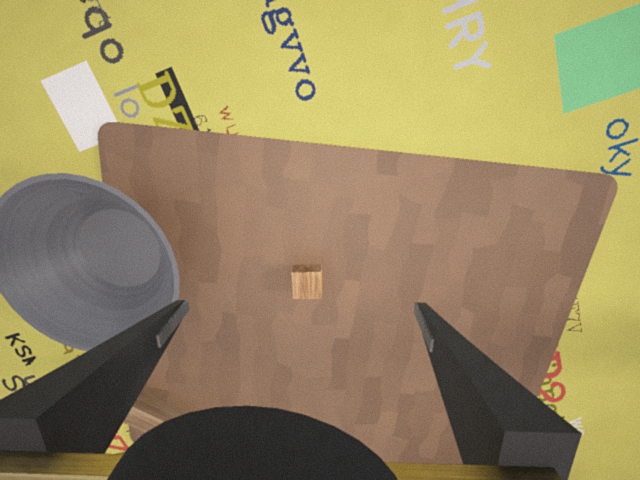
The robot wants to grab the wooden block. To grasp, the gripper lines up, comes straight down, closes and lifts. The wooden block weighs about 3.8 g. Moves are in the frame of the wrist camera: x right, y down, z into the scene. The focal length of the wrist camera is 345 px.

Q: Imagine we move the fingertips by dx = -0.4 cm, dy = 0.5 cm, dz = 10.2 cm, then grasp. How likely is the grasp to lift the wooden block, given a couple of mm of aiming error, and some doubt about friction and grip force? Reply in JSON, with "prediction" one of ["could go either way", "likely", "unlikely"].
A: {"prediction": "could go either way"}
